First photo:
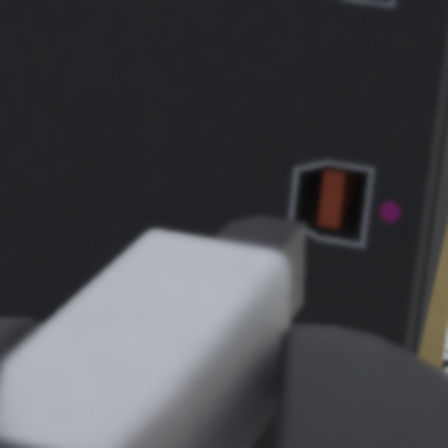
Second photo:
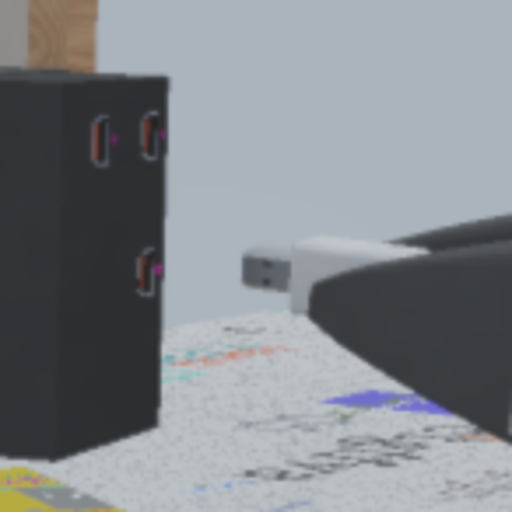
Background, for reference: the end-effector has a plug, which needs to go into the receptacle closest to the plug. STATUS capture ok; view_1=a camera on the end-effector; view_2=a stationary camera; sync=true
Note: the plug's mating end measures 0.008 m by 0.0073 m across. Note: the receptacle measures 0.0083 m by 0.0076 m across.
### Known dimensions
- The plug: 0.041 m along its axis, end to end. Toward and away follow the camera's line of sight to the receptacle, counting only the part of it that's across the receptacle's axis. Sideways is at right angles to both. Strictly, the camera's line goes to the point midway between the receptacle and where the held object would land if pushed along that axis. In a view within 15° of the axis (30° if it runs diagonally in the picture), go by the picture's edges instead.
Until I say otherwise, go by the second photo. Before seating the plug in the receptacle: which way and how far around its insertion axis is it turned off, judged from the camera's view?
counterclockwise 4°

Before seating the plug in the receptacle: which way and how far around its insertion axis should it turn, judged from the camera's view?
clockwise 4°

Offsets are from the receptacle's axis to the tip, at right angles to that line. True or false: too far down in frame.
False

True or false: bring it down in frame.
True

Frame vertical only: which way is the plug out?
Toward the top

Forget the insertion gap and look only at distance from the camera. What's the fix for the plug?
Move it away from the camera.

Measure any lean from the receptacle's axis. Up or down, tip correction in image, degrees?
Down 4°

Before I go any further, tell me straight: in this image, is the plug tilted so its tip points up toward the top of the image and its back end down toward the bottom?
Yes

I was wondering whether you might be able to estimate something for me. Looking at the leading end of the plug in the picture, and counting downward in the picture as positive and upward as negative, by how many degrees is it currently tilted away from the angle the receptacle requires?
-4°

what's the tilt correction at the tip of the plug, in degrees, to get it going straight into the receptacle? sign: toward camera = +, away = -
+8°

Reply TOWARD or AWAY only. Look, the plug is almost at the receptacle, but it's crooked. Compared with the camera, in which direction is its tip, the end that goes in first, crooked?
AWAY

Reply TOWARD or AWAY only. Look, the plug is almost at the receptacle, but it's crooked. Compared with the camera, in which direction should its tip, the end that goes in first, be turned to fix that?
TOWARD
